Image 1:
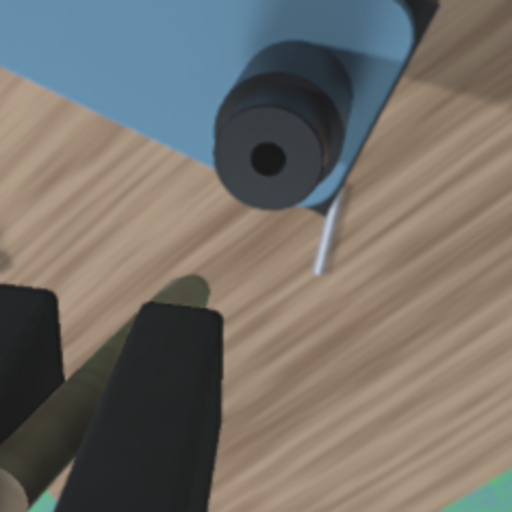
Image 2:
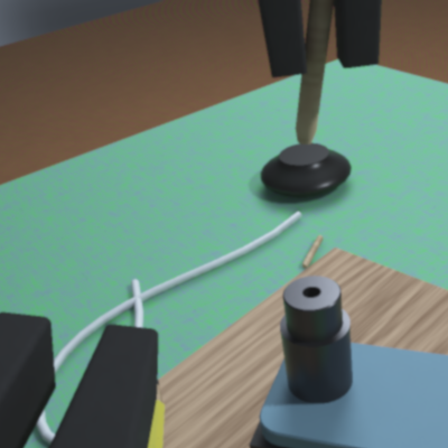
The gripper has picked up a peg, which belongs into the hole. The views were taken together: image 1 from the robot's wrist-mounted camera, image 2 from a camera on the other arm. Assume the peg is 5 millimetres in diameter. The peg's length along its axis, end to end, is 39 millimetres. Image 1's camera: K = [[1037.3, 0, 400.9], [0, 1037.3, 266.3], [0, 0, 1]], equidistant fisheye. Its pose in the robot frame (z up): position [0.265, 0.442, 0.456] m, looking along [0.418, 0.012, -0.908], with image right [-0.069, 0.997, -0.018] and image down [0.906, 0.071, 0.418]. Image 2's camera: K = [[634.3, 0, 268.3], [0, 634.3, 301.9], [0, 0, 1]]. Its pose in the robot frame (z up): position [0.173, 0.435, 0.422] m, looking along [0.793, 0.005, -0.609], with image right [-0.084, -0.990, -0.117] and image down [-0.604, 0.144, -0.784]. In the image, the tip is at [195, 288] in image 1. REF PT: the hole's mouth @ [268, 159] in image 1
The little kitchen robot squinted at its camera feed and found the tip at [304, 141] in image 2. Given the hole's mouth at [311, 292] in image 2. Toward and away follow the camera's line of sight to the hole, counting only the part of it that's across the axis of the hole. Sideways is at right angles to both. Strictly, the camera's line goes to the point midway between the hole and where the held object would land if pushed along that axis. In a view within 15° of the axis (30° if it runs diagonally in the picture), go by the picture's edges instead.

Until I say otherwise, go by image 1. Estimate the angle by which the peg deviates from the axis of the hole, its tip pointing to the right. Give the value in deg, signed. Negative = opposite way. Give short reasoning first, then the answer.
Tip at [195, 288]
30 mm back along its center line: [56, 432]
If it were straight, that would be at [124, 451]
The difference has a component of 70.6 px to the left
At about 12.25 px/mm, that's 70.6 / 12.25 = 5.8 mm
Its tail end leans asin(5.8 / 30) = 11° that way, so its tip points to the right
=> 11
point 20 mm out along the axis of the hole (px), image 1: [246, 209]
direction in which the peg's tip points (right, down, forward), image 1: [0.21, -0.37, 0.90]
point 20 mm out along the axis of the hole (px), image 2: [305, 231]
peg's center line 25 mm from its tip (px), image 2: [318, 30]
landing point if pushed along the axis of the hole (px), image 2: [317, 293]
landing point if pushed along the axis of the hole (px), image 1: [257, 152]
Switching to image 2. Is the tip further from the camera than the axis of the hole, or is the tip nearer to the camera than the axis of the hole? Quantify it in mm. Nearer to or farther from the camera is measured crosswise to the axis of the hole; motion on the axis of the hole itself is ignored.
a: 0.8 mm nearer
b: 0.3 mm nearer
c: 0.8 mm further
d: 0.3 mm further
a
